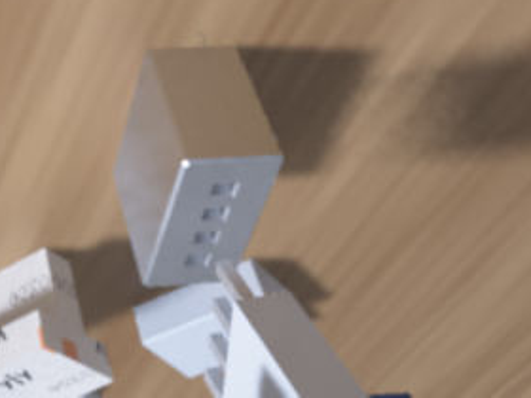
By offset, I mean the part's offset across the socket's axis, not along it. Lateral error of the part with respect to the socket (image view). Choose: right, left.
Left
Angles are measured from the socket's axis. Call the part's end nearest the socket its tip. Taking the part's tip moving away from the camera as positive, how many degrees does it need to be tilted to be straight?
-15°
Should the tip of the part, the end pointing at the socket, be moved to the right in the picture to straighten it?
Yes
